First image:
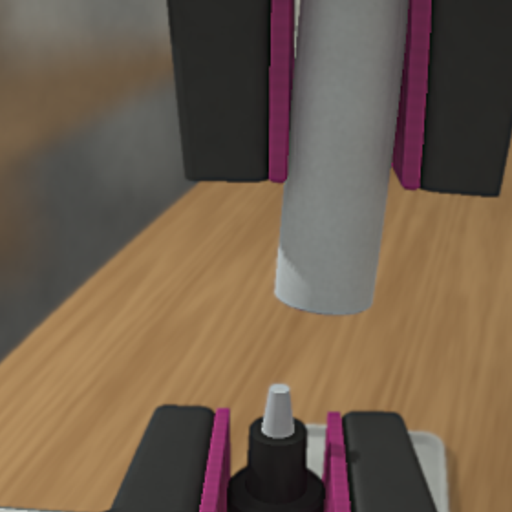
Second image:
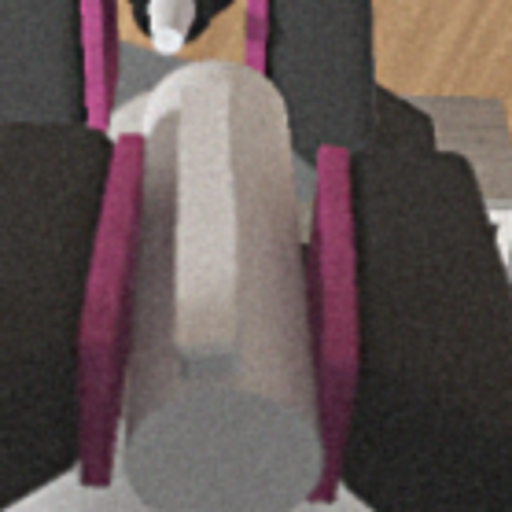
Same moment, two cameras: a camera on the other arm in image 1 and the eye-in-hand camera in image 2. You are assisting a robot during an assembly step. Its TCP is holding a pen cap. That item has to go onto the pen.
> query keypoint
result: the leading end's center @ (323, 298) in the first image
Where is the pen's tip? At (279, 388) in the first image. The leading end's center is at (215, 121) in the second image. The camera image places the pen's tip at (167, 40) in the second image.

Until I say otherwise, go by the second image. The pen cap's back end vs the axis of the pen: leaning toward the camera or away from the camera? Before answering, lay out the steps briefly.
Leading end at (215, 121)
30 mm back along its center line: (221, 367)
If it were straight, that would be at (192, 377)
The difference has a component of 12.8 px toward the camera
At about 11.68 px/mm, that's 12.8 / 11.68 = 1.1 mm
Its back end leans asin(1.1 / 30) = 2° that way, so its leading end points away from the camera
Answer: Toward
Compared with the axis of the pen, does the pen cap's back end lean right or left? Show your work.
Leading end at (215, 121)
30 mm back along its center line: (221, 367)
If it were straight, that would be at (192, 377)
The difference has a component of 26.8 px right
At about 15.94 px/mm, that's 26.8 / 15.94 = 1.7 mm
Its back end leans asin(1.7 / 30) = 3° that way, so its leading end points left
Answer: Right
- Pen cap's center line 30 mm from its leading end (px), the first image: (351, 36)
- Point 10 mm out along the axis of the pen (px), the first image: (281, 314)
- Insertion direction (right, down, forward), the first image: [-0.01, 0.87, 0.49]
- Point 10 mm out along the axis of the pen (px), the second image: (157, 100)
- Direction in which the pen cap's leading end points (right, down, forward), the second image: [0.00, -0.51, 0.86]
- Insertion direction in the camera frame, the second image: [0.06, -0.54, 0.84]
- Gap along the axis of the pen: 12.4 mm
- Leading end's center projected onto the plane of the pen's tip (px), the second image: (222, 46)
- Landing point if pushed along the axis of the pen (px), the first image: (318, 391)
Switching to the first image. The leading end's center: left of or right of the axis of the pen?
Right
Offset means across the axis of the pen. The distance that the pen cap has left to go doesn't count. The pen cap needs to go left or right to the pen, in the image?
Left
